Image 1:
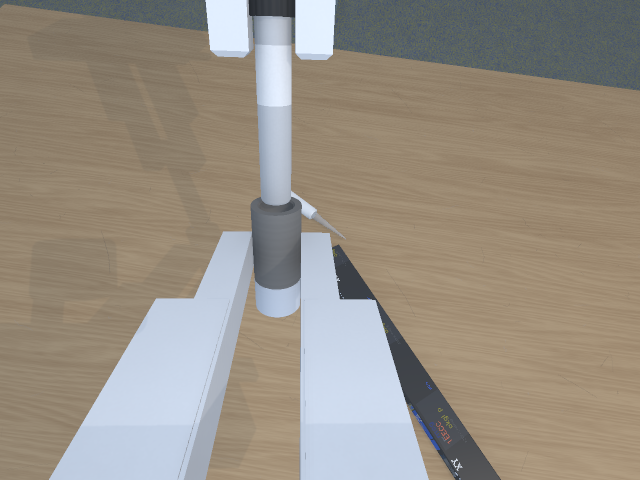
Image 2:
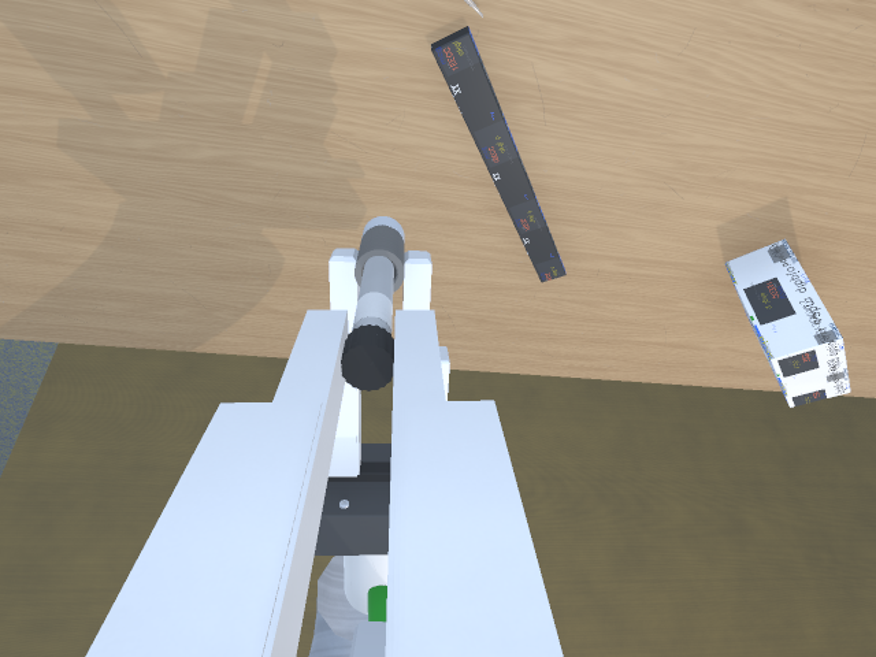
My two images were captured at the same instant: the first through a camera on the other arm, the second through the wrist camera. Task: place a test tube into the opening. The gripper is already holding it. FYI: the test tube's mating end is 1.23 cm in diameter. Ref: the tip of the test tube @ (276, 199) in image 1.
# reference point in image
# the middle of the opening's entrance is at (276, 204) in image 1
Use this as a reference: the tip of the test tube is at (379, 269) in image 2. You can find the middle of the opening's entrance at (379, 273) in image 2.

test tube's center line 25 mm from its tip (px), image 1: (275, 139)
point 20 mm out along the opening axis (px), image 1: (275, 156)
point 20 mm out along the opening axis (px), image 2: (377, 292)
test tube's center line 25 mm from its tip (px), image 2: (376, 293)
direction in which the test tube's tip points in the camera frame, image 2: [-0.05, -0.46, 0.89]
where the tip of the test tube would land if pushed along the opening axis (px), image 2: (379, 268)
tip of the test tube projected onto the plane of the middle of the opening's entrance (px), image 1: (276, 202)
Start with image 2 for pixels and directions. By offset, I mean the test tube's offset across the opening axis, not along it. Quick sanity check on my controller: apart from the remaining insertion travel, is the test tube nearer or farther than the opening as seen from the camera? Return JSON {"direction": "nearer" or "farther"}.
{"direction": "nearer"}
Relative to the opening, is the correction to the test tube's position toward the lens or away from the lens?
Away from the lens
